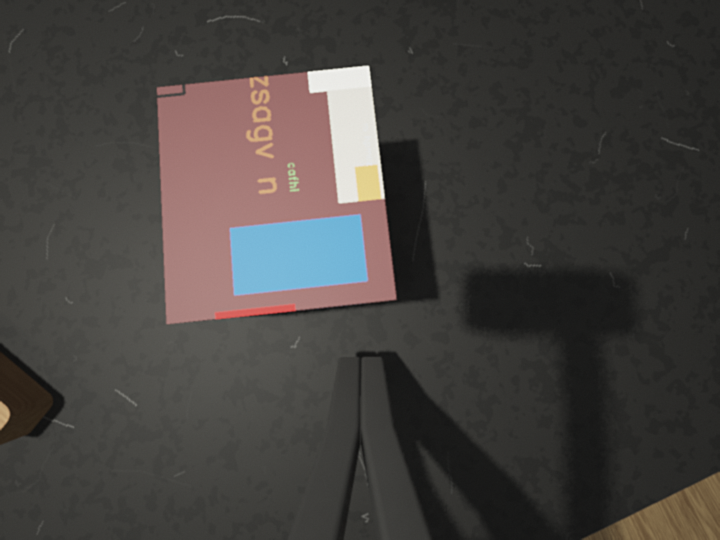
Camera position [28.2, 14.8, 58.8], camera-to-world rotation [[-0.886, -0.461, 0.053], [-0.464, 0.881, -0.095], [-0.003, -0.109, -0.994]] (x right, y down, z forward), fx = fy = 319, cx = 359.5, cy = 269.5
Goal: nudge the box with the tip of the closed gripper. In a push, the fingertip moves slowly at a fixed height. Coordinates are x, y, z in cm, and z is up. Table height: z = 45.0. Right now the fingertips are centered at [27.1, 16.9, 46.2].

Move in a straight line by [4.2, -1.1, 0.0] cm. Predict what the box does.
It slides, and turns clockwise by about 15° (seen from above).

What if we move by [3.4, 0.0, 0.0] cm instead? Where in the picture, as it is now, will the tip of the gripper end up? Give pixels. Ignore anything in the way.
[283, 326]
